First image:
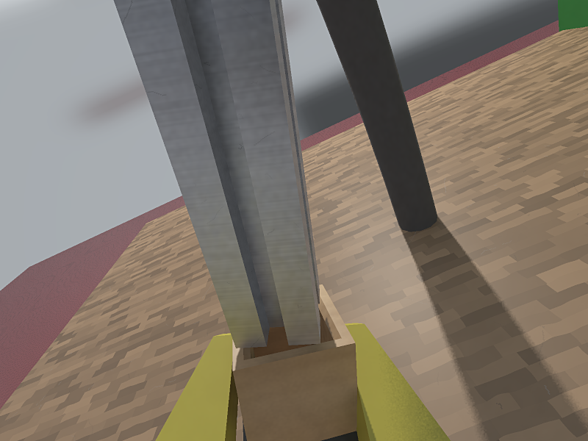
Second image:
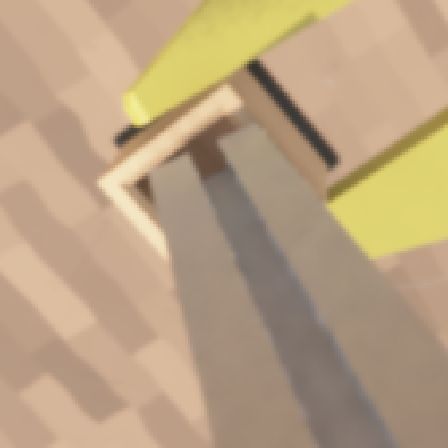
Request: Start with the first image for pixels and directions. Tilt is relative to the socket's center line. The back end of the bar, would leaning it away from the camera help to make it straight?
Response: Yes
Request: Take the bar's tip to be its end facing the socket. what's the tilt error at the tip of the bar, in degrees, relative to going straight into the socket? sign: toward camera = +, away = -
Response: -11°
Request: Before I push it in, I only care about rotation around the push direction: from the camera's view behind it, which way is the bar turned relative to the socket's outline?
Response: Clockwise
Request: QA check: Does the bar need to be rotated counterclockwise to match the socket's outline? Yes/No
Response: Yes
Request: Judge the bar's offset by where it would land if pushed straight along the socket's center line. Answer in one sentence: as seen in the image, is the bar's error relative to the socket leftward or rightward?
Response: Its error is leftward.
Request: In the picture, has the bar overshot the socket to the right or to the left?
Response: It has overshot to the left.
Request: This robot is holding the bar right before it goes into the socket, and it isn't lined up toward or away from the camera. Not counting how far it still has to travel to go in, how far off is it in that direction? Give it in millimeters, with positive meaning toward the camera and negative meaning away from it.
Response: +1.6 mm
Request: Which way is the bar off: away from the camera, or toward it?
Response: toward
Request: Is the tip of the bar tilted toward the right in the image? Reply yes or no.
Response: yes
